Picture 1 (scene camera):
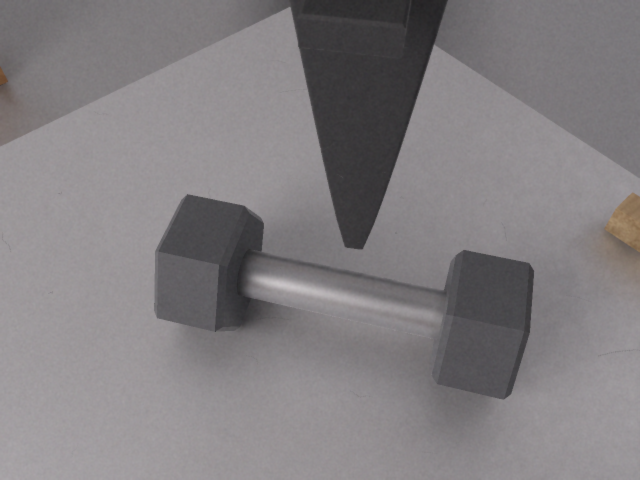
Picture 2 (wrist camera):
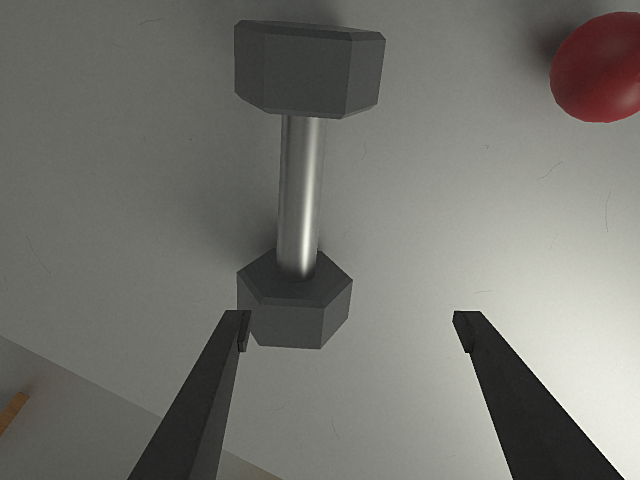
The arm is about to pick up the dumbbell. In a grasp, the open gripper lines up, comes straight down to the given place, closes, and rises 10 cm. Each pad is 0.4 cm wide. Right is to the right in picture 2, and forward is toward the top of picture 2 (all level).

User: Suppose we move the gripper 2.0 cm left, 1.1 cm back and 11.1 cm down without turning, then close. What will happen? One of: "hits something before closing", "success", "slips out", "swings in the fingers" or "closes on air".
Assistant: slips out

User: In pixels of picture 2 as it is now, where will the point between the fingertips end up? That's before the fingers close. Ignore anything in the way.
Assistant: (301, 203)

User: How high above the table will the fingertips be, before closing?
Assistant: 4.0 cm
